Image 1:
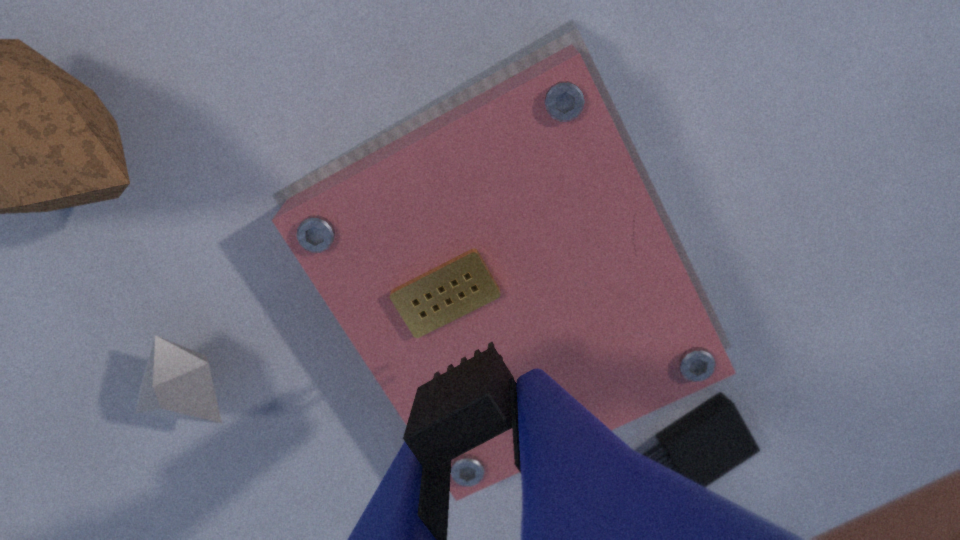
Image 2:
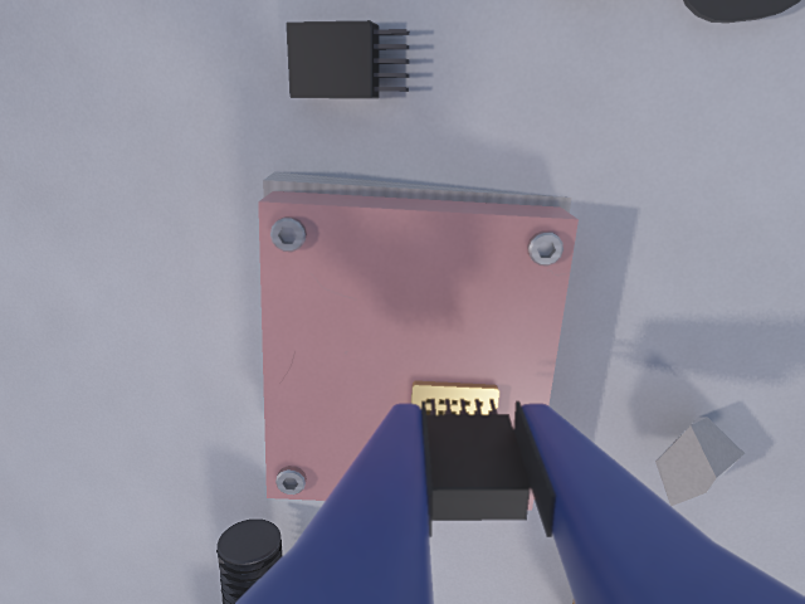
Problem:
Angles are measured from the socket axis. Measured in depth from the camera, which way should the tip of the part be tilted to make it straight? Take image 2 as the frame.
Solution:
Away from the camera
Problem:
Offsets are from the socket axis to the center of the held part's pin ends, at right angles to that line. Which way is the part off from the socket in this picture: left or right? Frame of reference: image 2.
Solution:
right
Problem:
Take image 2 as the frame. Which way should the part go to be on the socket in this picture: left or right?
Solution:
left
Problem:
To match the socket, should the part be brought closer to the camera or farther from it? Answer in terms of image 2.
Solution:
Farther
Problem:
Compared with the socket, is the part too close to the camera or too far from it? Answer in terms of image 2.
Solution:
Too close
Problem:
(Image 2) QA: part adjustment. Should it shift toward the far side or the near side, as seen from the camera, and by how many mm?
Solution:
Far side, 7.8 mm
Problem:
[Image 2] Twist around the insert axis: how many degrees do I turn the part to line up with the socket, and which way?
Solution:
3.2°, clockwise
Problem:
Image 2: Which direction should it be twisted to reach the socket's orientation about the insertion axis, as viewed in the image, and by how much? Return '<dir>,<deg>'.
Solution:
clockwise,3.2
